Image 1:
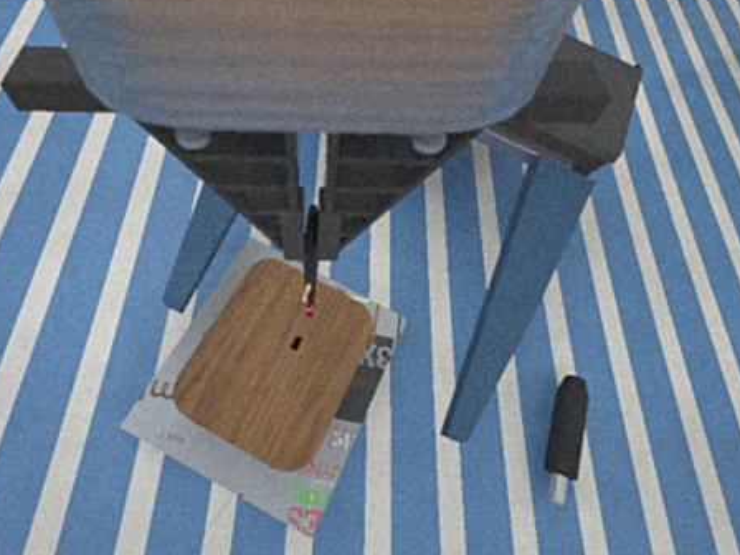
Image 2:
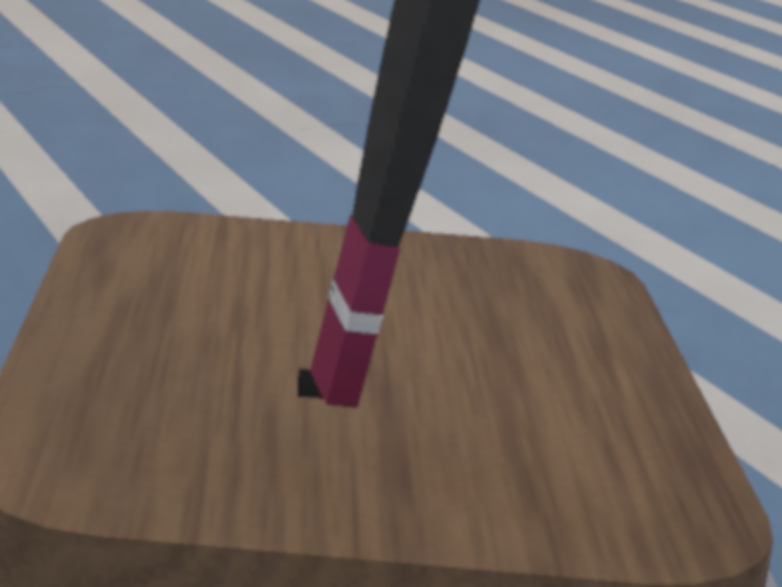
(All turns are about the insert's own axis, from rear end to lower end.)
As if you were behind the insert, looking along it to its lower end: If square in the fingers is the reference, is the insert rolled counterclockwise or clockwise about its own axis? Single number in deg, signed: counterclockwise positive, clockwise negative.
-13

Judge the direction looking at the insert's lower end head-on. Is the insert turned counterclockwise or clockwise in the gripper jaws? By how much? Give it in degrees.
counterclockwise, 13°
